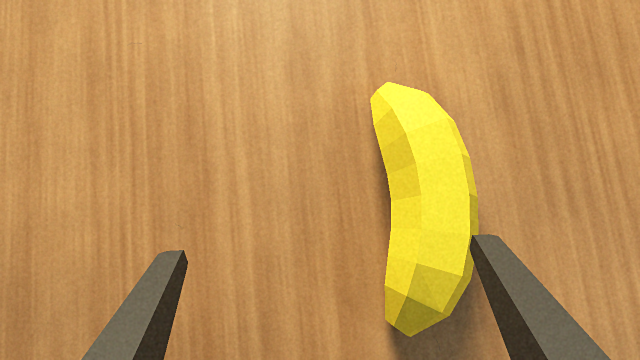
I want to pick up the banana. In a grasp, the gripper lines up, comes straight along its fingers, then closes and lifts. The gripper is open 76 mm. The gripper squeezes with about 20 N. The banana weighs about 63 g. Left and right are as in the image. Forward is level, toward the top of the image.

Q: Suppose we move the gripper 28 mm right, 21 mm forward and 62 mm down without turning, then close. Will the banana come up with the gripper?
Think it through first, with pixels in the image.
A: Open fingertips: (303, 202) and (481, 193)
Their height above the table: 9 mm
Way in: clear.
The fingers overlap it by 32 mm from their tips.
Width at the pads: 35 mm
Once gripped, the pads press on it head-on.
Weight: about 63 g
Center of mass: (424, 199)
The pads can hold that.
Answer: Yes.
